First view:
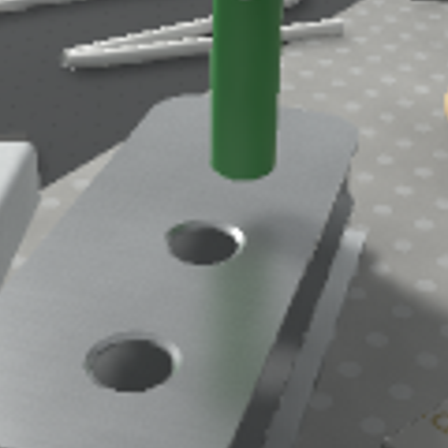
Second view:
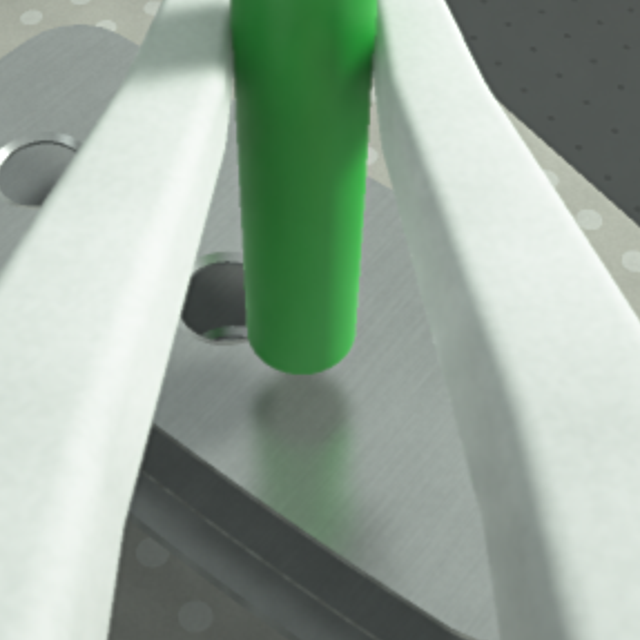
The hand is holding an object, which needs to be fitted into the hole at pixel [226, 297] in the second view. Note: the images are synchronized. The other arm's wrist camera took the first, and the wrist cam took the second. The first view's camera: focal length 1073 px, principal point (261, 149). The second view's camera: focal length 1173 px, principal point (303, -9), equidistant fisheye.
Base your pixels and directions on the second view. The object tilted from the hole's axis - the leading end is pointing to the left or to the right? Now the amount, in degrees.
0 degrees

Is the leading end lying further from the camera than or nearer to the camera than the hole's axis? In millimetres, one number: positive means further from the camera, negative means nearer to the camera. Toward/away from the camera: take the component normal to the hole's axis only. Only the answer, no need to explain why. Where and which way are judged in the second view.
-15

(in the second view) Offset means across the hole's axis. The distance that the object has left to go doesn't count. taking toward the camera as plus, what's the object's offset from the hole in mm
+15 mm

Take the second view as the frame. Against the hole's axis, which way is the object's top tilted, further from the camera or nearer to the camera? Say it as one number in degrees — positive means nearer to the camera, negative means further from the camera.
1

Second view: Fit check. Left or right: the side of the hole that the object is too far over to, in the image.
Right
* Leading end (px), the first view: (242, 167)
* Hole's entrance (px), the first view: (203, 241)
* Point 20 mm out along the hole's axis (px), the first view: (203, 164)
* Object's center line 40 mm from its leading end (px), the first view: (247, 6)
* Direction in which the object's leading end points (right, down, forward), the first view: [-0.04, 0.88, 0.48]
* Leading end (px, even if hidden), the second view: (301, 333)
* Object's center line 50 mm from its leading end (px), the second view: (303, 81)
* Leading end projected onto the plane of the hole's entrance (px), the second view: (301, 372)
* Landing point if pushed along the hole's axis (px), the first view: (241, 204)
